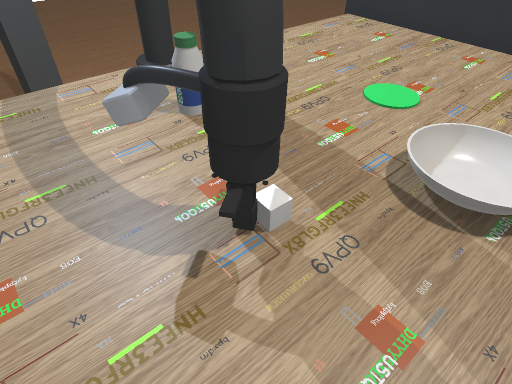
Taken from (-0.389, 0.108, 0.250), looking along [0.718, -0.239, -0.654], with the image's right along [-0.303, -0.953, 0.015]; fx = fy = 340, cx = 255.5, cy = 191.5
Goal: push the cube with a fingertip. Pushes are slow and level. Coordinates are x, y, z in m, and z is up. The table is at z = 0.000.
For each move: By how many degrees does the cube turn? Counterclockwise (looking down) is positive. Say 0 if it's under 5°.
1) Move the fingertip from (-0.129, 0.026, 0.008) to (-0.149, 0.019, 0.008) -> 0
